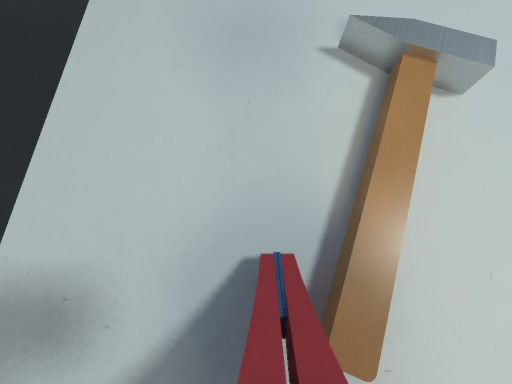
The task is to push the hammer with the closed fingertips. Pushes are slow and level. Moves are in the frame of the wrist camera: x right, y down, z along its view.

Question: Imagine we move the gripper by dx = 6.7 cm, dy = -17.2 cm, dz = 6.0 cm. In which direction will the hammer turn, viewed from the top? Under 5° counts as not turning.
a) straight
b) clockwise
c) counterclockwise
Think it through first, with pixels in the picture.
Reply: The push goes from [276, 262] to [357, 12].
In the picture, it goes mostly up.
The center of mass is at [418, 66]. Projected to the push's height, it's at [413, 72].
The push's line passes left of the center of mass.
Pushing up, left of the center of mass, turns it clockwise.
Answer: b

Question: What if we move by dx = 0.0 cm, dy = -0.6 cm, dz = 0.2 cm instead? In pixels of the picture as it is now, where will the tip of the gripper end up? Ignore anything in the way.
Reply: [275, 248]

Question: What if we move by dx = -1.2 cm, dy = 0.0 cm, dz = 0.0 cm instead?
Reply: [251, 262]
